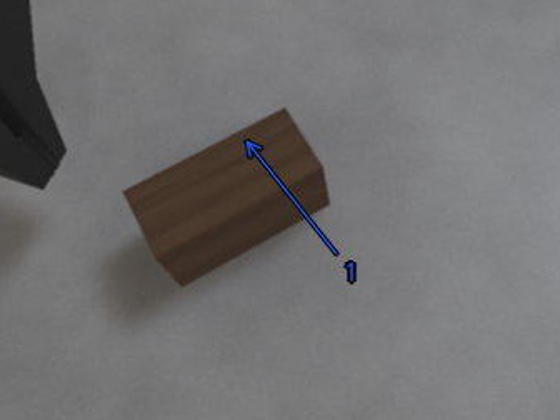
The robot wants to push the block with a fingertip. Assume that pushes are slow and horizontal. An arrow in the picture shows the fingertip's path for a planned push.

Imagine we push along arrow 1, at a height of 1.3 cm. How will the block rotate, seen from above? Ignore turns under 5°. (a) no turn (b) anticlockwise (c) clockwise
b

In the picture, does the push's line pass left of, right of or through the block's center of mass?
Right of it

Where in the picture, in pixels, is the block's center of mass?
(233, 198)

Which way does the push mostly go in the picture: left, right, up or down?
up
